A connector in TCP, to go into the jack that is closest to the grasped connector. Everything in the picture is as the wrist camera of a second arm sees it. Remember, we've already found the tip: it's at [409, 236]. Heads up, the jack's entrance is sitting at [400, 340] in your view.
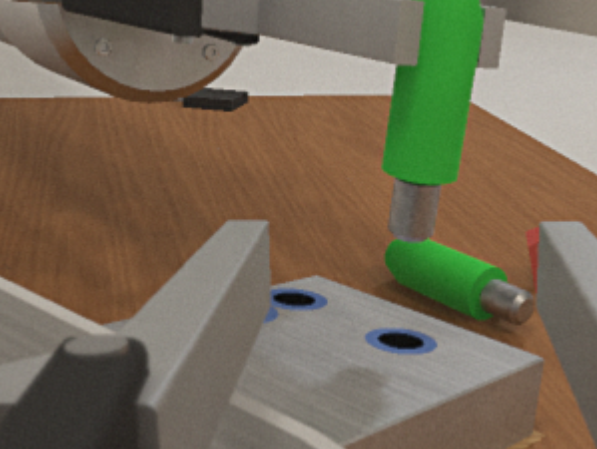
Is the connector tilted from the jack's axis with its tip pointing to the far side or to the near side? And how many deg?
4° to the far side
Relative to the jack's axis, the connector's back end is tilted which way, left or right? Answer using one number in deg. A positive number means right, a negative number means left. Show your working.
Tip at [409, 236]
30 mm back along its center line: [431, 95]
If it were straight, that would be at [426, 93]
The difference has a component of 5.1 px right
At about 4.99 px/mm, that's 5.1 / 4.99 = 1.0 mm
Its back end leans asin(1.0 / 30) = 2° that way, so its tip points left
Answer: +2
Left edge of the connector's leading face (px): [393, 234]
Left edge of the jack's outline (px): [377, 338]
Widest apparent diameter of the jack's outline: 47 px
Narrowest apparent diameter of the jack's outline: 16 px
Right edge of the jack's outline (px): [424, 343]
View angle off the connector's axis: 71°
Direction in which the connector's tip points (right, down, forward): [-0.14, 0.93, 0.34]
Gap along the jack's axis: 23.8 mm
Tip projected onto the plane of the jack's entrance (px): [396, 342]
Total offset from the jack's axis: 1.7 mm
